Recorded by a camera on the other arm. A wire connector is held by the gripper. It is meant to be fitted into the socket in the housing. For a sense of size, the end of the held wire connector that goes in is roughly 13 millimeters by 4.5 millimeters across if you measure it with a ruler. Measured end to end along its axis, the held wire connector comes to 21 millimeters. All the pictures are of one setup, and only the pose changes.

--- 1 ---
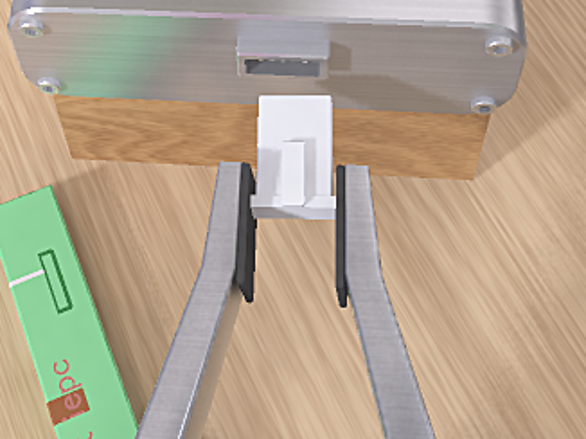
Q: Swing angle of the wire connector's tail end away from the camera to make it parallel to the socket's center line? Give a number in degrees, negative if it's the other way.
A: -2
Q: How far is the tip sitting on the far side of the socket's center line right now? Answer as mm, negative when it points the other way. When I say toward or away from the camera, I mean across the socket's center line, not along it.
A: +3.4

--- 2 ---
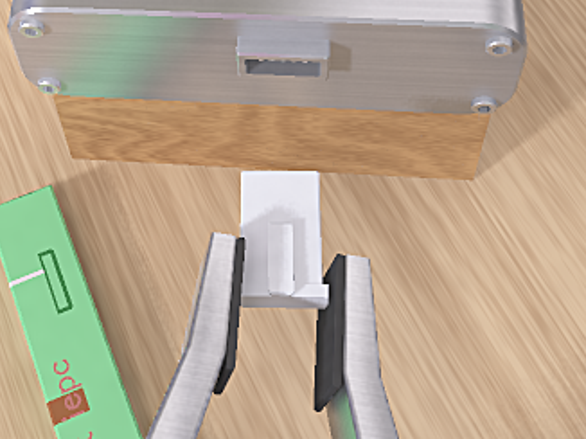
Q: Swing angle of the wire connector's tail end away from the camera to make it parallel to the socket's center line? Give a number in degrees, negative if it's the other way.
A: 0
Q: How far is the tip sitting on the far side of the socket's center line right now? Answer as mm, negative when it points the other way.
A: -2.4

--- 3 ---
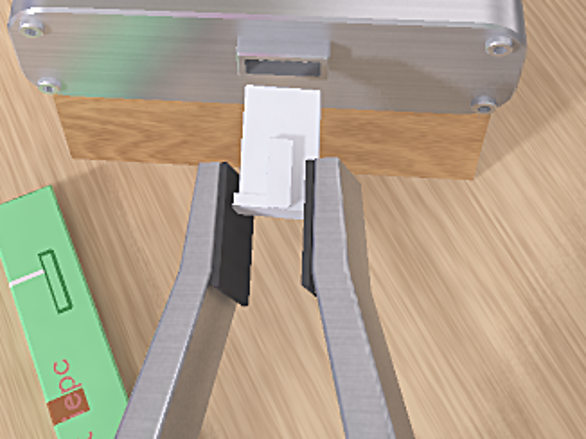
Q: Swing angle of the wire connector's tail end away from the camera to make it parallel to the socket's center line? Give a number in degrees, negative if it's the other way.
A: -8
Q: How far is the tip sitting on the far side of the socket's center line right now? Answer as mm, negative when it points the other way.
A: -5.5
